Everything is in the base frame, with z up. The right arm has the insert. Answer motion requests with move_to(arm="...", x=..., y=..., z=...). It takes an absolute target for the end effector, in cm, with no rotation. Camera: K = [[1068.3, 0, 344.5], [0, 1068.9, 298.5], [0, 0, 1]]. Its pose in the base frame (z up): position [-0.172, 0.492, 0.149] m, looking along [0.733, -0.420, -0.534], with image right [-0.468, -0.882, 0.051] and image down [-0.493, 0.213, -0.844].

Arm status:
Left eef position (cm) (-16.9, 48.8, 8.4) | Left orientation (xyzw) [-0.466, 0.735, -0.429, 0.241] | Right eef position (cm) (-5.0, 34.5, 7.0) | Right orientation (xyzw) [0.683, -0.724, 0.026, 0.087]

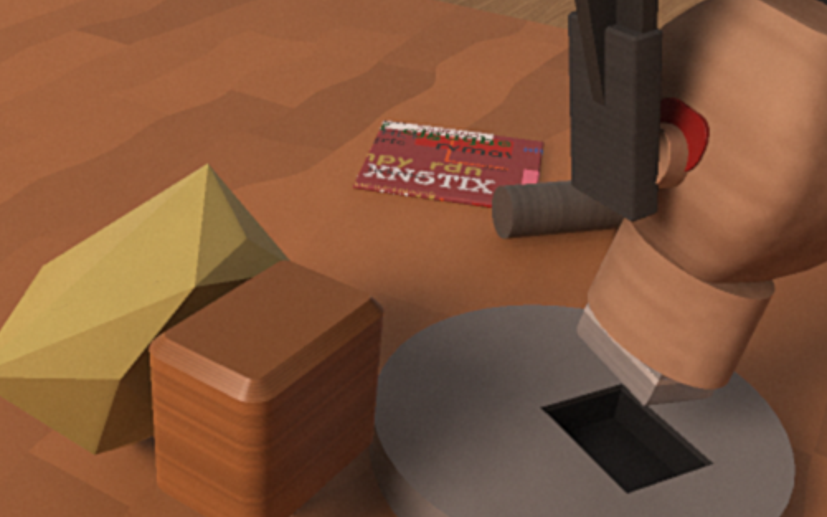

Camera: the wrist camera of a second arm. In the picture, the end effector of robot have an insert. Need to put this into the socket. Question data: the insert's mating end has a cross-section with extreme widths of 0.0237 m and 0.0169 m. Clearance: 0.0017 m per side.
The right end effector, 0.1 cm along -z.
move_to(arm="right", x=-5.0, y=34.5, z=6.9)

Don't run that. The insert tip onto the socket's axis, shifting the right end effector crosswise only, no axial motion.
move_to(arm="right", x=-5.3, y=34.8, z=7.0)

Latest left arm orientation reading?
[-0.466, 0.735, -0.429, 0.241]
